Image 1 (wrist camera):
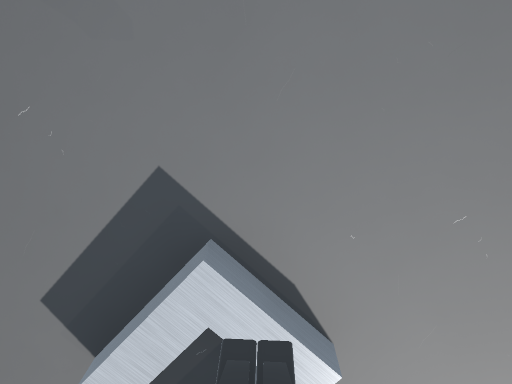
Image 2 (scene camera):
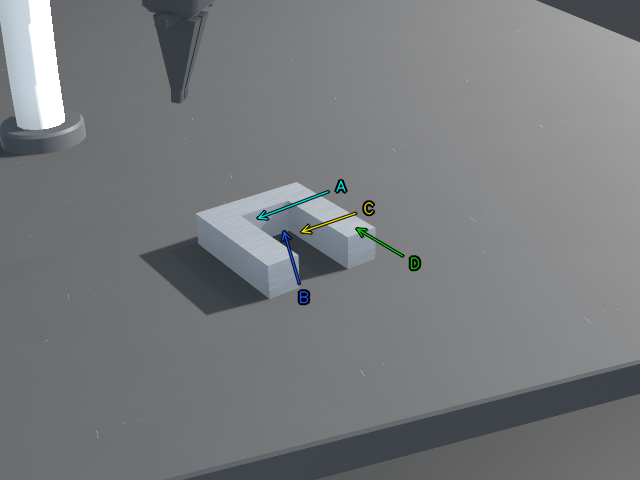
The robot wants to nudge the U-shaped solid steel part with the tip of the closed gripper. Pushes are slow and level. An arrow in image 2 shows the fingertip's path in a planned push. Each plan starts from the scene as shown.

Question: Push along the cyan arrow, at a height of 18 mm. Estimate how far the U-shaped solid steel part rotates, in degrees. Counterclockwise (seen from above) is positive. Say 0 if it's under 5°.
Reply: 27

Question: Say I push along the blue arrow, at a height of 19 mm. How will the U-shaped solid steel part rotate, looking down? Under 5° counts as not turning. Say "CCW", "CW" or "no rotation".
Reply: no rotation

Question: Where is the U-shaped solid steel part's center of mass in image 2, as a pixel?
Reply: (279, 232)

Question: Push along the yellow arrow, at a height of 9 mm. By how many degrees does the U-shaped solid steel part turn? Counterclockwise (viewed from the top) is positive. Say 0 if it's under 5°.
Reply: 0
